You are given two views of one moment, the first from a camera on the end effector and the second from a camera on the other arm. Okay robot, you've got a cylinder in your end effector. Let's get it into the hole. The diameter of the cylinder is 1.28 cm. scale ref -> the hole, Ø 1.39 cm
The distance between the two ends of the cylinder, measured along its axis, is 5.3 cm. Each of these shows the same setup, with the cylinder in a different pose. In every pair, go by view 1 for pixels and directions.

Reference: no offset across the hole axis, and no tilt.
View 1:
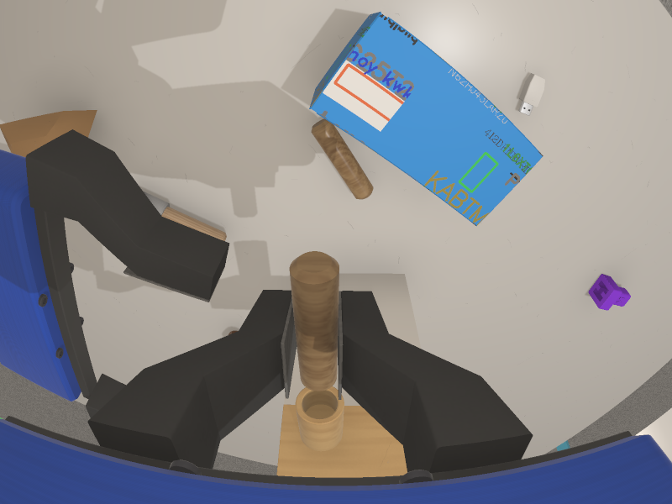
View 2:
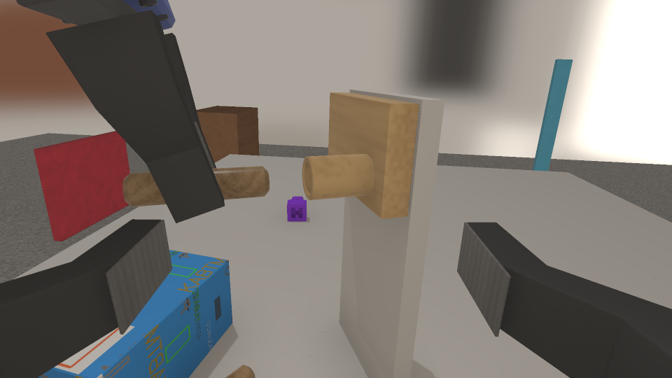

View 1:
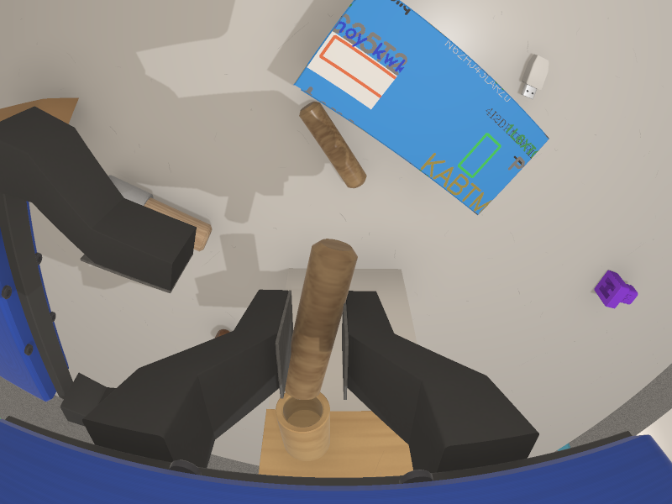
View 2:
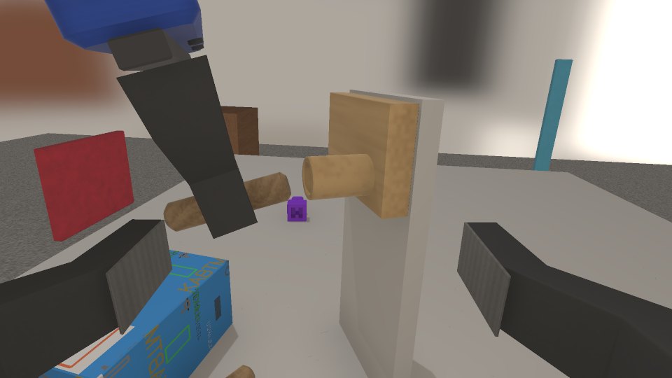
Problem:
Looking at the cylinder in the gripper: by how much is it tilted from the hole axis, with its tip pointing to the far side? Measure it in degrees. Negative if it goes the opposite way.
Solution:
-15
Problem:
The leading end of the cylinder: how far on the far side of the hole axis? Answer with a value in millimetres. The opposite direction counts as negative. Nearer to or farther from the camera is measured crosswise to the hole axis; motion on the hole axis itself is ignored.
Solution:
2.3
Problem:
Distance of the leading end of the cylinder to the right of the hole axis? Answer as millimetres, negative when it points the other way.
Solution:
0.0
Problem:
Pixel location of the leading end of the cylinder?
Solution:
(300, 390)
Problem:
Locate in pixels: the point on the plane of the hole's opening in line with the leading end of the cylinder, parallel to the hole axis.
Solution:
(301, 403)

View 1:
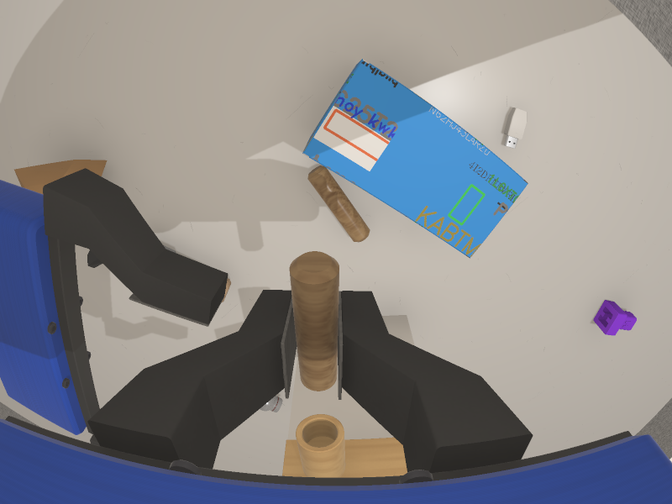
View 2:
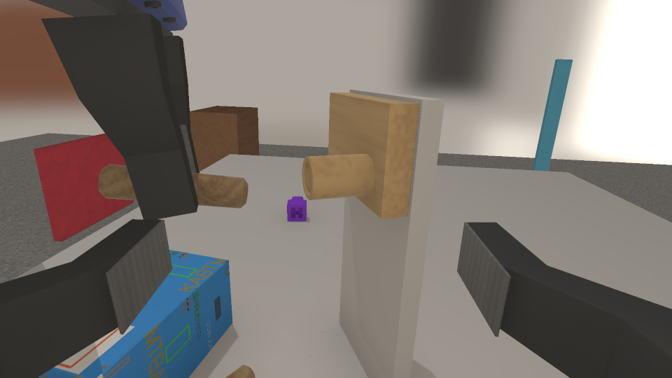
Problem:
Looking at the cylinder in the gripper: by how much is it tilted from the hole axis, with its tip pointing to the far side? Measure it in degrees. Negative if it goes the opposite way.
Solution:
10
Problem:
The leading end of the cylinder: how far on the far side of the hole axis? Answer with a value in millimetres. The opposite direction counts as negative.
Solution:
5.1
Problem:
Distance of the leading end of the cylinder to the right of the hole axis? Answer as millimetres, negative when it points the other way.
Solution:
1.8
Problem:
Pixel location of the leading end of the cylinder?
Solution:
(318, 379)
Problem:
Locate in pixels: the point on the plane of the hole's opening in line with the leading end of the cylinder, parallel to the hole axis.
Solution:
(323, 421)
